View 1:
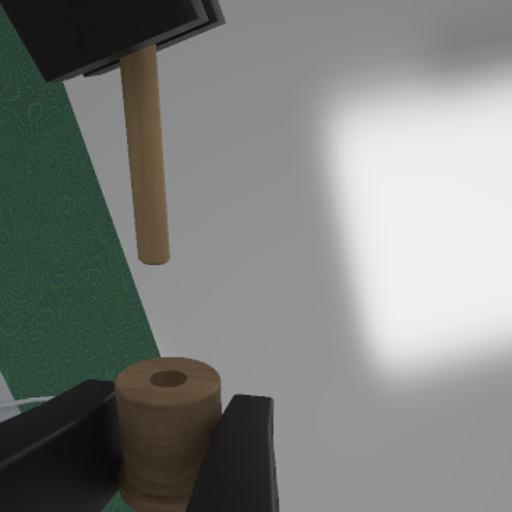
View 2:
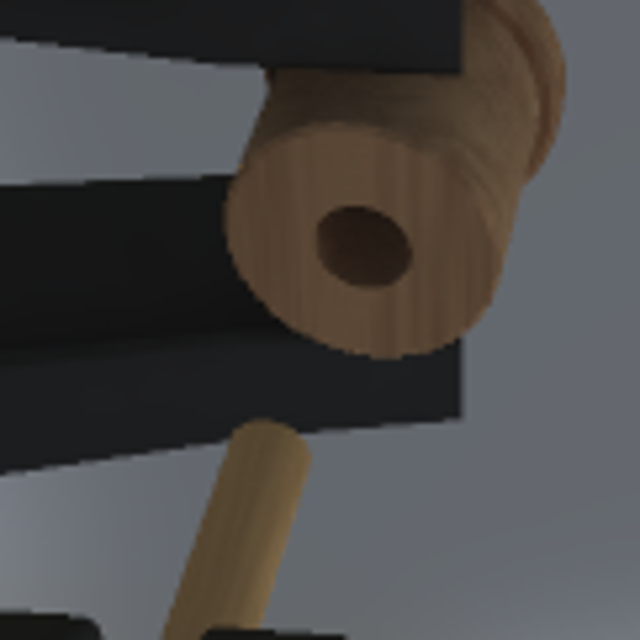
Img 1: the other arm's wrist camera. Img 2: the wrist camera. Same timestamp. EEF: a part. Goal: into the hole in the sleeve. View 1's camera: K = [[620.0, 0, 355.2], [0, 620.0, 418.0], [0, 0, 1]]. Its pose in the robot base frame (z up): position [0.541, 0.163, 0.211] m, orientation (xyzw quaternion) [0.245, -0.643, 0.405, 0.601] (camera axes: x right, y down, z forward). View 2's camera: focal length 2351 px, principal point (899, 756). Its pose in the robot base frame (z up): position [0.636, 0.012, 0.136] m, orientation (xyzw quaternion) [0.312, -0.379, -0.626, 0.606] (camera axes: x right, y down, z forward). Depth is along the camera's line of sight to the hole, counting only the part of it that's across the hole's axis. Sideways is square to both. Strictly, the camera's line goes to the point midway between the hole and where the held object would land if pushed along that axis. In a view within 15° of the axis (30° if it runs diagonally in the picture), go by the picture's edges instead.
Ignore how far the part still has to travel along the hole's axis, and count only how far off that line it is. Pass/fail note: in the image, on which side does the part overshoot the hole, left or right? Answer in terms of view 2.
Left
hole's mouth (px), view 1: (168, 378)
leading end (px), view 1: (154, 261)
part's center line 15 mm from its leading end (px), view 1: (146, 160)
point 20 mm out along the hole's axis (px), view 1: (160, 269)
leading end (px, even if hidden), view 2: (272, 447)
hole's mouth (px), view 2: (362, 247)
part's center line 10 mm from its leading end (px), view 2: (235, 557)
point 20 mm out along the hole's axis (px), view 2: (303, 435)
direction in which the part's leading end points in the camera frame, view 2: [0.02, -0.72, 0.69]
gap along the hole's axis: 21.8 mm
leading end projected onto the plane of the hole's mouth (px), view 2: (340, 240)
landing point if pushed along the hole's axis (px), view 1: (164, 382)
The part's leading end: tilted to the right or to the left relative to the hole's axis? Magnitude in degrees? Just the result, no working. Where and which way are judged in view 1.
0 degrees
